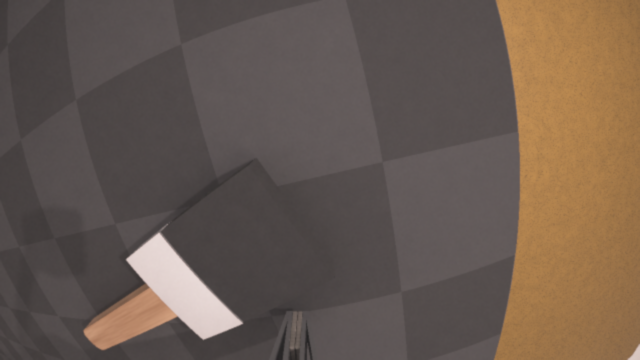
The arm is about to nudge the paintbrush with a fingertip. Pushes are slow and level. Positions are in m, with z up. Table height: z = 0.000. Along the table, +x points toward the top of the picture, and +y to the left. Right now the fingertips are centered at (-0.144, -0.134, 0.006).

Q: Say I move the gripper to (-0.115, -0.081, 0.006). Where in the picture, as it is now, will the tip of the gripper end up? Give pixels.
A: (172, 260)

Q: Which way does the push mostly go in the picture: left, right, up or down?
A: left

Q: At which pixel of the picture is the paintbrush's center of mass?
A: (176, 290)

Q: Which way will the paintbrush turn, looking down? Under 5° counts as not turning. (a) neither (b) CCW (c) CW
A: b

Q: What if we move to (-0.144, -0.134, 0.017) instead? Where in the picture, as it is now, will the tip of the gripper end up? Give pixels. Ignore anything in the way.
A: (297, 340)

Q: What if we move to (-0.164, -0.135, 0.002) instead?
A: (304, 343)

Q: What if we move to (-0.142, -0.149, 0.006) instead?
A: (333, 318)

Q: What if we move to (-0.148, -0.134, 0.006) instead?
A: (299, 328)

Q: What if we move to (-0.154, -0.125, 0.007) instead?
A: (280, 337)
